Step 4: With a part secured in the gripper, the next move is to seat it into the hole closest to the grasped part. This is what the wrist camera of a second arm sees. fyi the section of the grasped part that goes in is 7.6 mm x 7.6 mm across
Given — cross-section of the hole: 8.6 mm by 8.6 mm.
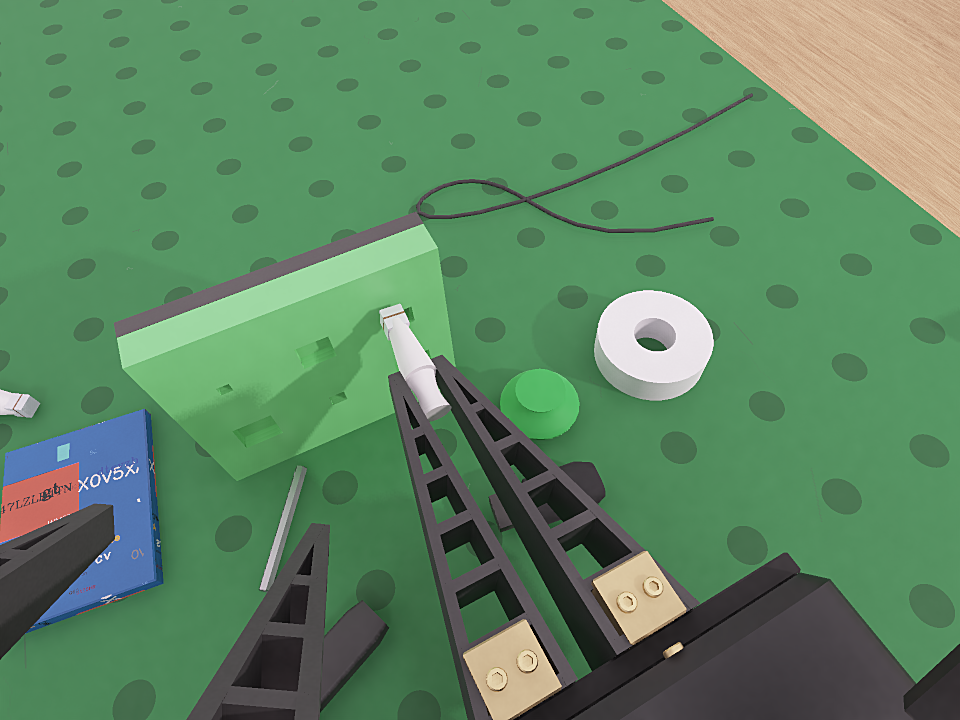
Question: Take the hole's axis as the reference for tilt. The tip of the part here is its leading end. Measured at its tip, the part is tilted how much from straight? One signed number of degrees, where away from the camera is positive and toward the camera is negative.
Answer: -8°

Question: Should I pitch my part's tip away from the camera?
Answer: Yes.

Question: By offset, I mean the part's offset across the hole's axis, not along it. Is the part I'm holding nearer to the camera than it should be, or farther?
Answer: It's nearer than it should be.

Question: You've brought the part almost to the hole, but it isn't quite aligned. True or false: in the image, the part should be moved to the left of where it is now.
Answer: False
